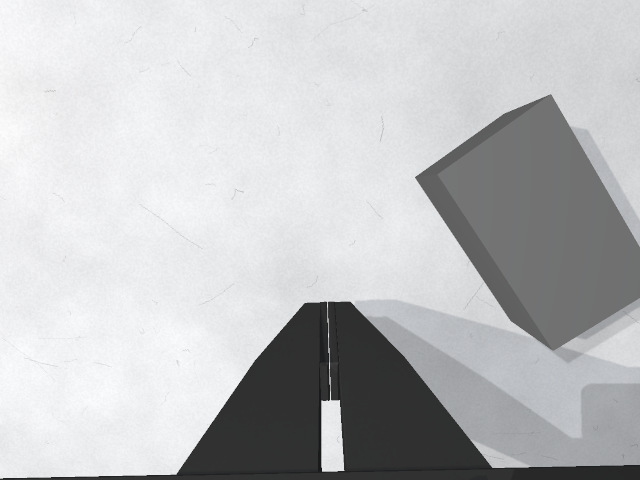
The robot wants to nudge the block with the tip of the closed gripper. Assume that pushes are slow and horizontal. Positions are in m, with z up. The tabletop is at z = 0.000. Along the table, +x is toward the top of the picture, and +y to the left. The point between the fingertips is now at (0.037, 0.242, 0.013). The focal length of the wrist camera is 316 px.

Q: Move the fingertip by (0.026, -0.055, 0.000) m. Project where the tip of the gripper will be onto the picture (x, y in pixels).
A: (509, 237)

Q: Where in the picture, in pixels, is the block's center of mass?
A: (527, 226)

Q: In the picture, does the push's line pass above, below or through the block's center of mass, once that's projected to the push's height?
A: Through it

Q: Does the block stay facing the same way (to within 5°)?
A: Yes

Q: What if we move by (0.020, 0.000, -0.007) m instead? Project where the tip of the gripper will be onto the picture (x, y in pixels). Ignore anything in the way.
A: (327, 252)

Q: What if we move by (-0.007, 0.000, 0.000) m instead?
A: (327, 337)

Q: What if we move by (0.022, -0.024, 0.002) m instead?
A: (407, 251)
